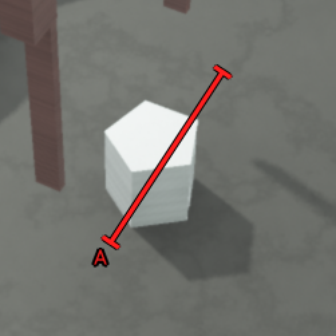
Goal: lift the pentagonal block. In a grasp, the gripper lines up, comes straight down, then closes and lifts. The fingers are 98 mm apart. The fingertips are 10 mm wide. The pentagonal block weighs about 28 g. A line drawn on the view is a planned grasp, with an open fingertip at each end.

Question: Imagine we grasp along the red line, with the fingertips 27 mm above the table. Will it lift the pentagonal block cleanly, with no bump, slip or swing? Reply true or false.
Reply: true
